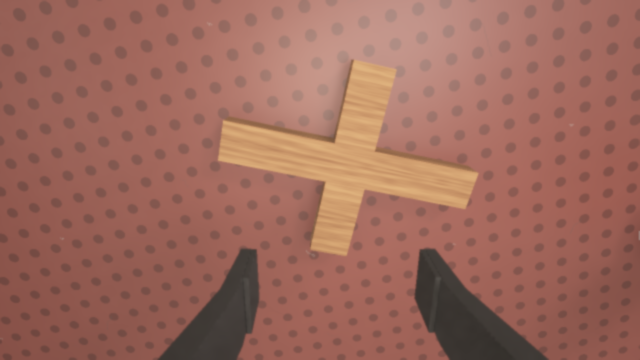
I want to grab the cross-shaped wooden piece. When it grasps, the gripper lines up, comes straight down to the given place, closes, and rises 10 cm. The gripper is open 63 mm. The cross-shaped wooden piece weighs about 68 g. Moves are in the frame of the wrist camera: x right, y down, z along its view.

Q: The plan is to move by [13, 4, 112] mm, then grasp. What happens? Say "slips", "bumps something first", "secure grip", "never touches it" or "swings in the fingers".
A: secure grip

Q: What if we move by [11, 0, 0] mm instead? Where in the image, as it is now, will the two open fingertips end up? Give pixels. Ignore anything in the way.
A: [287, 274] and [444, 273]

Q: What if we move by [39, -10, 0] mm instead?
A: [356, 249] and [513, 249]

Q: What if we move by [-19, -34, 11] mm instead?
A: [218, 189] and [365, 189]

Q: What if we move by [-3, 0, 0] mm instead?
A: [251, 274] and [409, 273]
